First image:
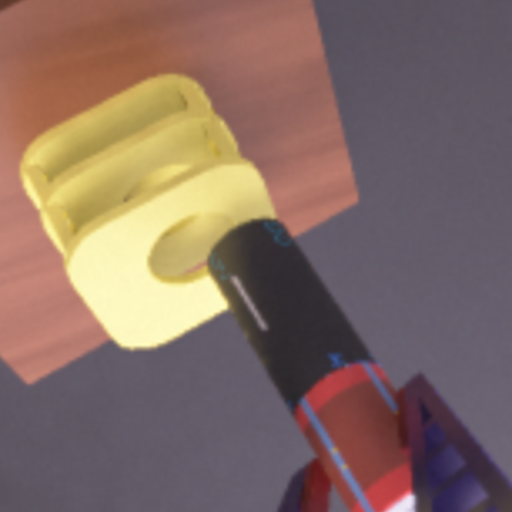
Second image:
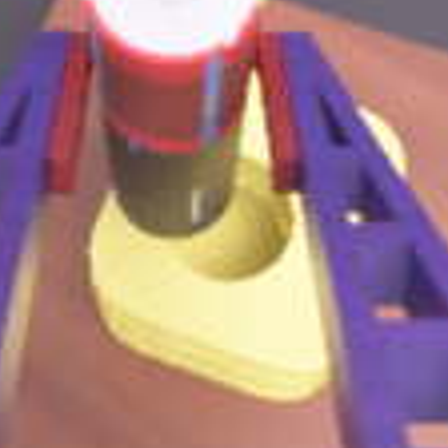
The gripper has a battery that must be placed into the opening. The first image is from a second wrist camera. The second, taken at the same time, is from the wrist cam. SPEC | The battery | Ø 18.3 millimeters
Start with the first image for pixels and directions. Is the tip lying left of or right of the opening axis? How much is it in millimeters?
9.0 mm right
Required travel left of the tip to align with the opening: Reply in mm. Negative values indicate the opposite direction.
9.0
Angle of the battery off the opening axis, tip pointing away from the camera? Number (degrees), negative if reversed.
0
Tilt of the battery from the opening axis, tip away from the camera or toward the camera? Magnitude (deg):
0°
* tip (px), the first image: [247, 250]
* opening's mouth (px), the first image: [194, 249]
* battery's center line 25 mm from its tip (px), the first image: [304, 340]
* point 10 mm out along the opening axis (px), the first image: [214, 283]
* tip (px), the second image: [173, 179]
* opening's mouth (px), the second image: [228, 215]
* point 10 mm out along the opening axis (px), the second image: [231, 196]
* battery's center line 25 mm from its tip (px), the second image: [174, 120]
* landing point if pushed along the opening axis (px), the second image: [173, 192]
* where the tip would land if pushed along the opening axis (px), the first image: [234, 229]
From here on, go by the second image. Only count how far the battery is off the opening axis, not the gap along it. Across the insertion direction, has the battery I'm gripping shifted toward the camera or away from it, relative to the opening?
It has shifted away from the camera.
